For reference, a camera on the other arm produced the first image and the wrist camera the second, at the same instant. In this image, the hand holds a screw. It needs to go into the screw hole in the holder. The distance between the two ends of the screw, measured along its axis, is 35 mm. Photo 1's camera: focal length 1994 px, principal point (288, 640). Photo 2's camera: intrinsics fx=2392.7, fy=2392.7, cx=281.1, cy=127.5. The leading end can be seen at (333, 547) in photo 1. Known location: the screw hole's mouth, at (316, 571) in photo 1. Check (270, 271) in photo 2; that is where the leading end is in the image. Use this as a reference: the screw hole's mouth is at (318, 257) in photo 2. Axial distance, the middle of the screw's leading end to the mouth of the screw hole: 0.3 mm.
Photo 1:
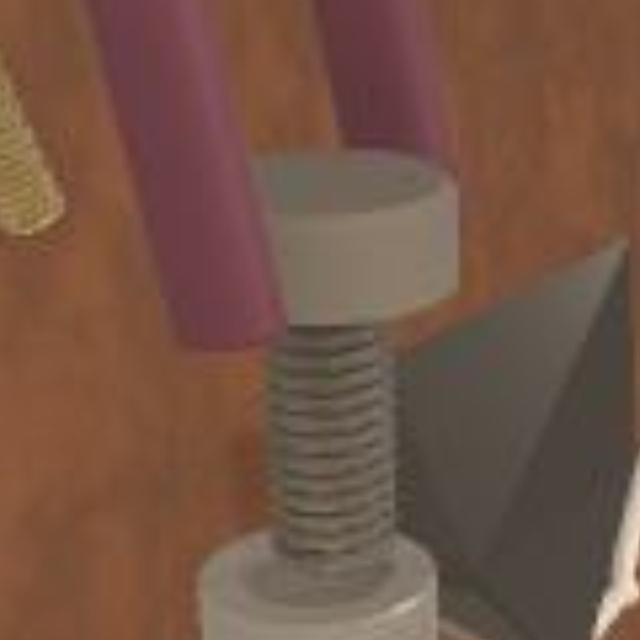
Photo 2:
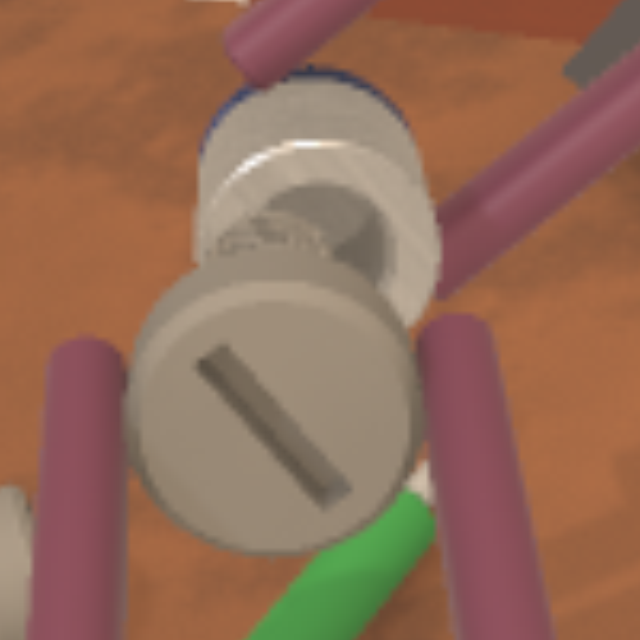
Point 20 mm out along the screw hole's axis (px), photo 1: (303, 365)
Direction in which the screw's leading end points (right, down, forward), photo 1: [0.03, 0.88, 0.48]
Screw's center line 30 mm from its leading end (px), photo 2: (273, 403)
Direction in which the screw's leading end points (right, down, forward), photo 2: [-0.01, -0.28, 0.96]
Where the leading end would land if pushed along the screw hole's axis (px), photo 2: (270, 270)
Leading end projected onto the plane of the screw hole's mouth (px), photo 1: (334, 550)
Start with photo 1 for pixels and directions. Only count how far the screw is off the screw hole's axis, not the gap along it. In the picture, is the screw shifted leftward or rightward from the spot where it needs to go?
It's shifted rightward.
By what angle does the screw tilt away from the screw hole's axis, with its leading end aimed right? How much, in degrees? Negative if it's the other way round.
-2
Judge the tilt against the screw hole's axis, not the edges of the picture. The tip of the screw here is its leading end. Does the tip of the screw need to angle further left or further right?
Further right
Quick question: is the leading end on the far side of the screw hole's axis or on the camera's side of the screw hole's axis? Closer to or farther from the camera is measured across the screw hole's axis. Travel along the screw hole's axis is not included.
Far side
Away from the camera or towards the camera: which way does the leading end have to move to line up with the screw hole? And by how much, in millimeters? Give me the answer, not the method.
Towards, 4.1 mm
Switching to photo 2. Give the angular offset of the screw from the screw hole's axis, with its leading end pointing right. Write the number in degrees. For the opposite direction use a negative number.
1
